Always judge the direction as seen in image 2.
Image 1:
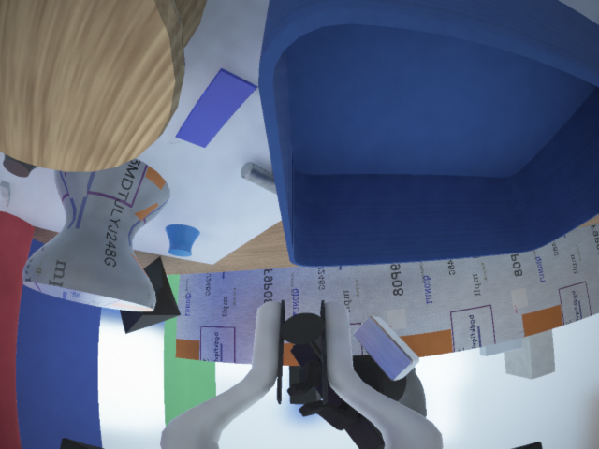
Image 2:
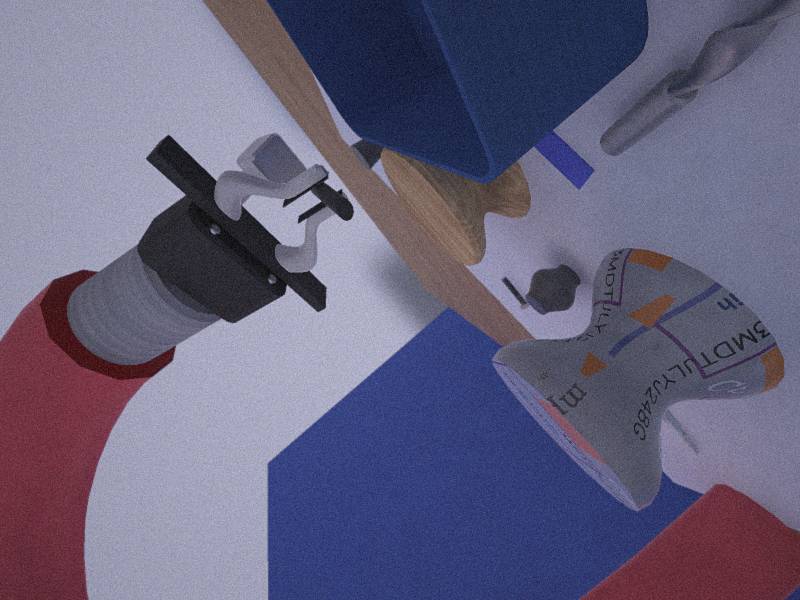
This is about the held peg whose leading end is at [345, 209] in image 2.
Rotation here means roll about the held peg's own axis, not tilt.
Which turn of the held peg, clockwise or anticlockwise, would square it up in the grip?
Anticlockwise
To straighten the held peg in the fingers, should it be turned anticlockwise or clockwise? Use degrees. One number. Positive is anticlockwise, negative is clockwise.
16
